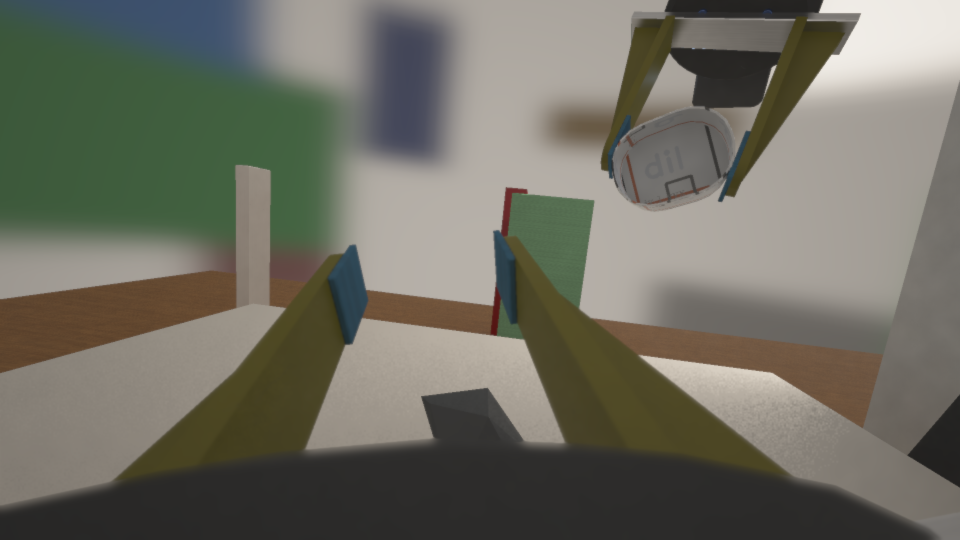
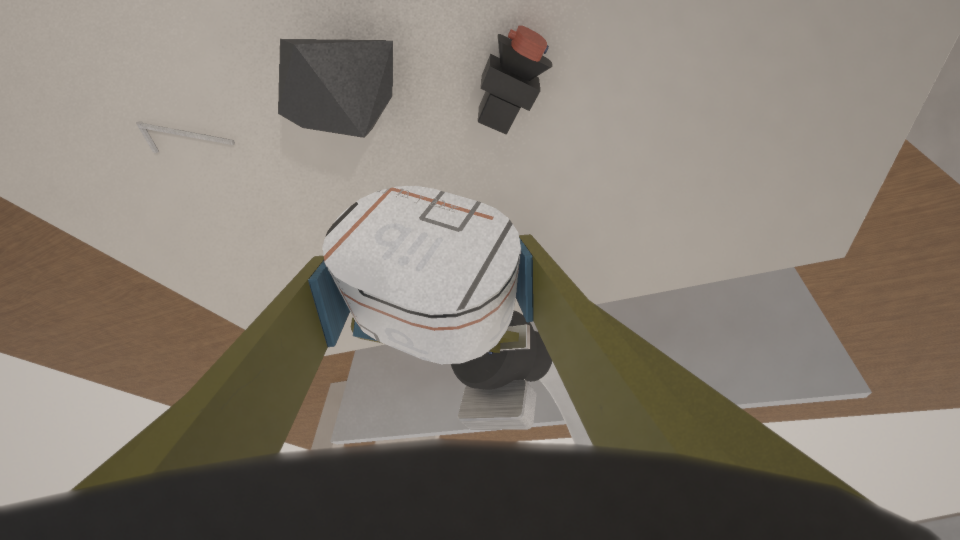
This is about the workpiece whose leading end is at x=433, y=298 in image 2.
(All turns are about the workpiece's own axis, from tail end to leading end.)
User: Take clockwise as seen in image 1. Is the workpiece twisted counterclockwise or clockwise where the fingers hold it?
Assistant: Counterclockwise
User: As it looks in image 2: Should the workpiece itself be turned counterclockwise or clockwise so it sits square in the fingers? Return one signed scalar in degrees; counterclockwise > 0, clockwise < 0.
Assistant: 32
